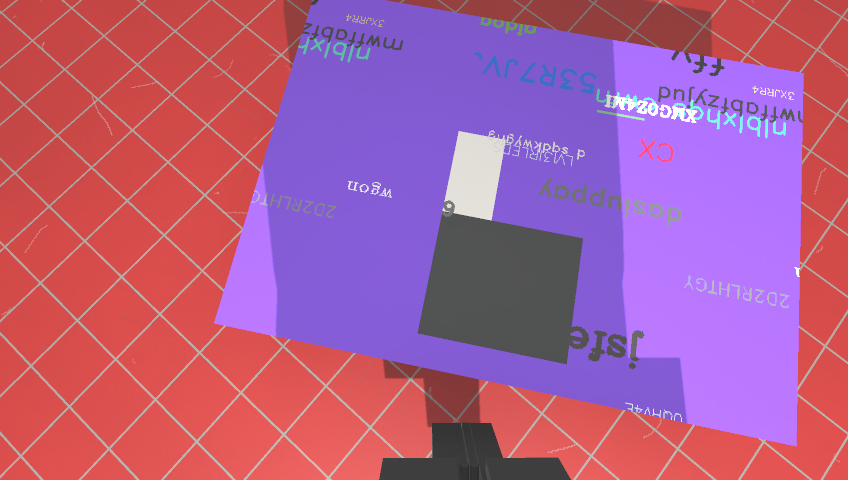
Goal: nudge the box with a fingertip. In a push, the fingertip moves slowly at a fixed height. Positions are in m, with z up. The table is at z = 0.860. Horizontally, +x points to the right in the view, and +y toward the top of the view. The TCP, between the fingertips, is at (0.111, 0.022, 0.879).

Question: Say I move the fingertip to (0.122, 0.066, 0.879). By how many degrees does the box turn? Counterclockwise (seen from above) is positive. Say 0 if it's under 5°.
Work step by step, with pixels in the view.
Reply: The push goes from (461, 460) to (494, 297).
In the view, it goes mostly up.
The center of mass is at (513, 214).
The push's line passes through the center of mass.
Pushing up, through the center of mass, slides it with almost no turn.
Answer: 0

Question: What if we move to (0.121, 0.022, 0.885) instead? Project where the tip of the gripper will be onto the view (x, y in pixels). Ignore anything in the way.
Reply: (499, 465)

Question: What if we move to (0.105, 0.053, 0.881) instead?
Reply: (437, 345)
